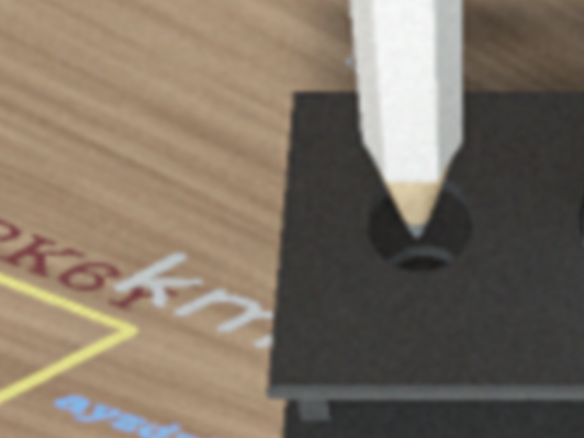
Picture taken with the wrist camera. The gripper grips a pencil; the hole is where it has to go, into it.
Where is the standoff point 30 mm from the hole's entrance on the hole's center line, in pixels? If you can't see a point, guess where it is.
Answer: (413, 57)
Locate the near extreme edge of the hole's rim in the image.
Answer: (422, 272)
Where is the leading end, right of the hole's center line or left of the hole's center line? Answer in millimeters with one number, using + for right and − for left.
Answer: 0
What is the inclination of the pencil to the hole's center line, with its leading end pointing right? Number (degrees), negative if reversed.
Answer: 0
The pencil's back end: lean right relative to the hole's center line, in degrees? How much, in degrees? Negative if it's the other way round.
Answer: 0
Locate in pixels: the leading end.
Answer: (417, 232)
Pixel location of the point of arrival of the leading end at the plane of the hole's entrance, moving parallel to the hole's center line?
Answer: (417, 247)
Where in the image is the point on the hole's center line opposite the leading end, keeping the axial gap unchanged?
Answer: (419, 206)
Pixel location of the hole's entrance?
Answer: (420, 221)
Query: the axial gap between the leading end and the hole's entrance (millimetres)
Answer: 3 mm
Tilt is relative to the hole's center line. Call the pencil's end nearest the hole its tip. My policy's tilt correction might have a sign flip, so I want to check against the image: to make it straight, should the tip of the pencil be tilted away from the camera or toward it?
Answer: The tip should be tilted toward the camera.
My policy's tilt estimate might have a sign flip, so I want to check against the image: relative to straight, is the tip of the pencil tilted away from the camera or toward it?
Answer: The tip is tilted away from the camera.
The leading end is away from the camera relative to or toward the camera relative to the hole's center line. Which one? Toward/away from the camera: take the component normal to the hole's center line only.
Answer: Toward
